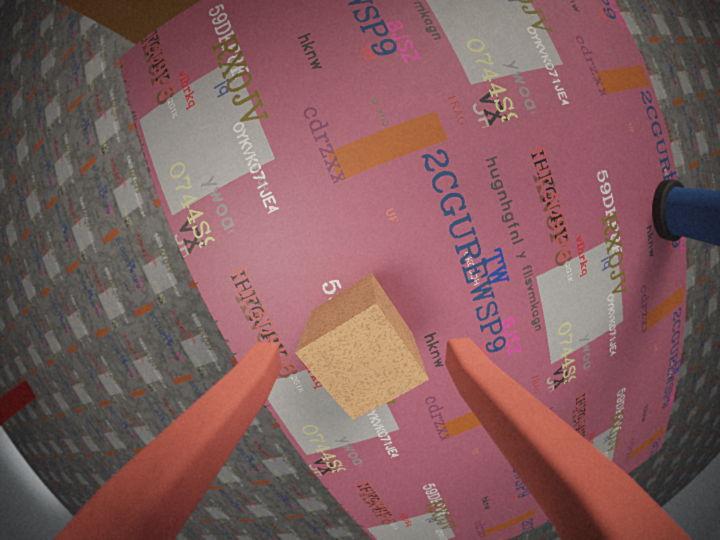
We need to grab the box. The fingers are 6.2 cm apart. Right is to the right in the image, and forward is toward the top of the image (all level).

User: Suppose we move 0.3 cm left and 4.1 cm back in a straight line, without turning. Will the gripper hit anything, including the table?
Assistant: No
